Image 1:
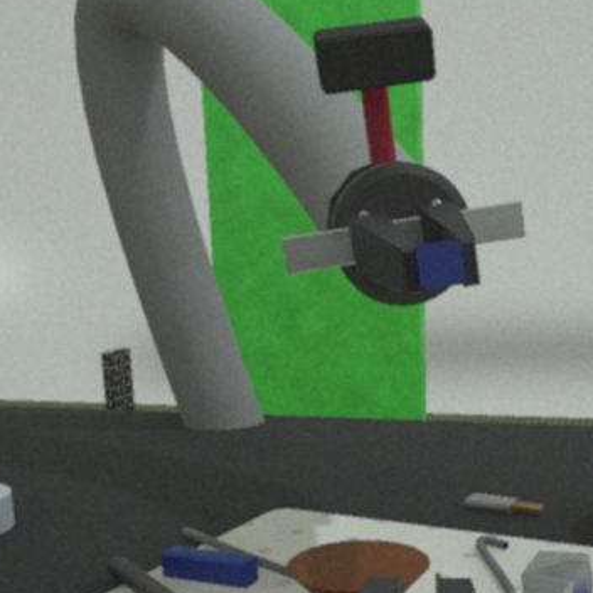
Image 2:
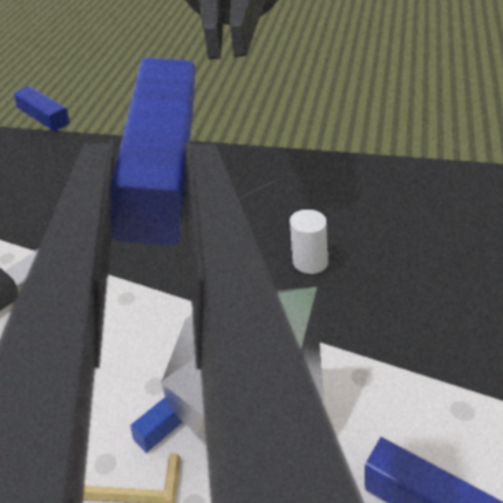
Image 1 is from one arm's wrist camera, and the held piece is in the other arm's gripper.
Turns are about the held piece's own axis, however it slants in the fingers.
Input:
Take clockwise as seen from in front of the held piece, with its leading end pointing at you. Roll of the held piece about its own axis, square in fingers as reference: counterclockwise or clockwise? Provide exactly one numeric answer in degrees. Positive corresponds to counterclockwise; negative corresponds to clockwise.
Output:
0
